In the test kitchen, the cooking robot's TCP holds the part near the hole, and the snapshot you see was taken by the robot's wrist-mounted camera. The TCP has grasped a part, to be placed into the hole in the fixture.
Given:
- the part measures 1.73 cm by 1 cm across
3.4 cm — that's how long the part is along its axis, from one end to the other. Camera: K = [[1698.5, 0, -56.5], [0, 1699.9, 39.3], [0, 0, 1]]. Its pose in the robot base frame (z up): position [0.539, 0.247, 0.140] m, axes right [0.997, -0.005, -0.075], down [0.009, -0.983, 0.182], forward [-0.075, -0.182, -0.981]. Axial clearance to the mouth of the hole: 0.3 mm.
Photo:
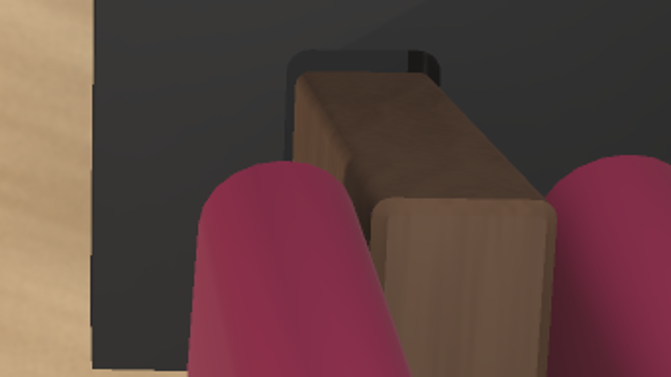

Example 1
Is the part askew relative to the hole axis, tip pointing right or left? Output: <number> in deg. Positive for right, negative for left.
0
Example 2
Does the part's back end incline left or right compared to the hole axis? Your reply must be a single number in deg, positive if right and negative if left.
0
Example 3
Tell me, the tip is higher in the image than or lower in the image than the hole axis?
Lower
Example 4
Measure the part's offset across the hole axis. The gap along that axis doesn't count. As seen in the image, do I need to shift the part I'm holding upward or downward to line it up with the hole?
upward
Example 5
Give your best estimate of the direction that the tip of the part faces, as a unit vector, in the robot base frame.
[0.00, 0.01, -1.00]
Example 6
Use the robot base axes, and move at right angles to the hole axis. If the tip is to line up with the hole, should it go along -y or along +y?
+y
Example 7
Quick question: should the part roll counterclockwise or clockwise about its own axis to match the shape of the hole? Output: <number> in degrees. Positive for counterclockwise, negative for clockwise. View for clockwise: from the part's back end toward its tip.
0
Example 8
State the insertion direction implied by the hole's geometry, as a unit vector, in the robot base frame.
[0.00, 0.00, -1.00]
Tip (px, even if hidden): [358, 183]
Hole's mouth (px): [359, 171]
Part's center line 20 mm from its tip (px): [410, 270]
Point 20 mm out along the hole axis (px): [411, 253]
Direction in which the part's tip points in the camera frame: [0.07, -0.19, 0.98]
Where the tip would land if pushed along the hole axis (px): [357, 182]
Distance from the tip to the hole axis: 1 mm
